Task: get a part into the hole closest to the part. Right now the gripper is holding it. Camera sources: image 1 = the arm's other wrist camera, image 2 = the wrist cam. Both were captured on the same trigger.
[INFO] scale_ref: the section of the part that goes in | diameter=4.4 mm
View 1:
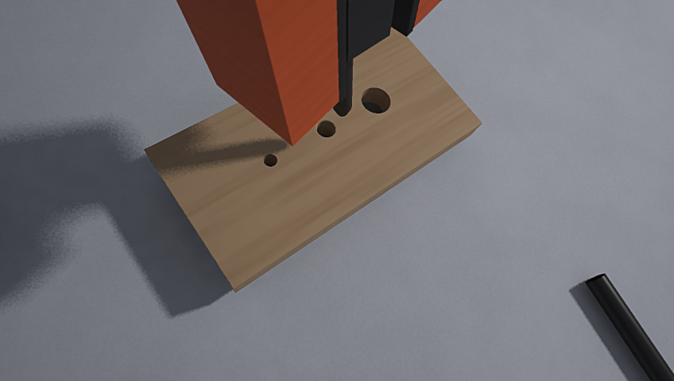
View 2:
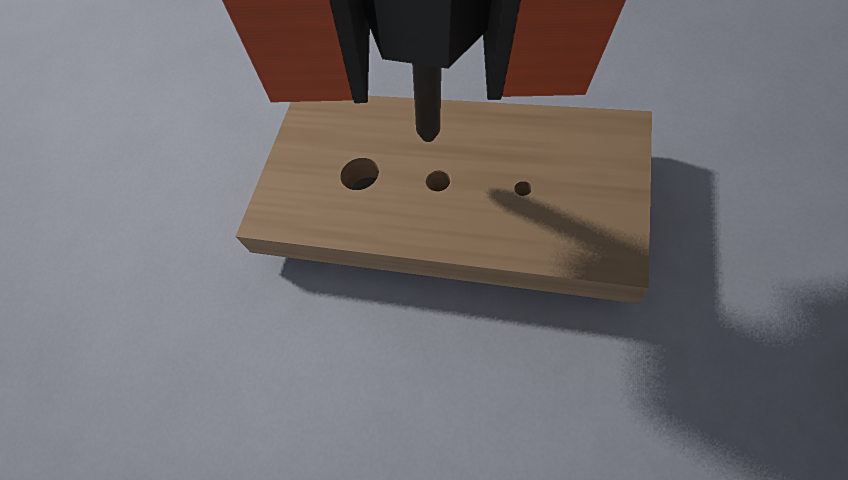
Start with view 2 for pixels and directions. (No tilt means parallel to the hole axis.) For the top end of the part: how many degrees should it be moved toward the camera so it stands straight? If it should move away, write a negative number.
-8.6°

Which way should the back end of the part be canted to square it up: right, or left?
It should be canted left.

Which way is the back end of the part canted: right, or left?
It's canted right.

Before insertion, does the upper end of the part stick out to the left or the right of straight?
right

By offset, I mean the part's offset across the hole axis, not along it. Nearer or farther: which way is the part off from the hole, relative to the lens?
Farther

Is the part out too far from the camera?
Yes

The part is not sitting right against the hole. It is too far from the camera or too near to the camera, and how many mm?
Too far from the camera, by 2.7 mm.
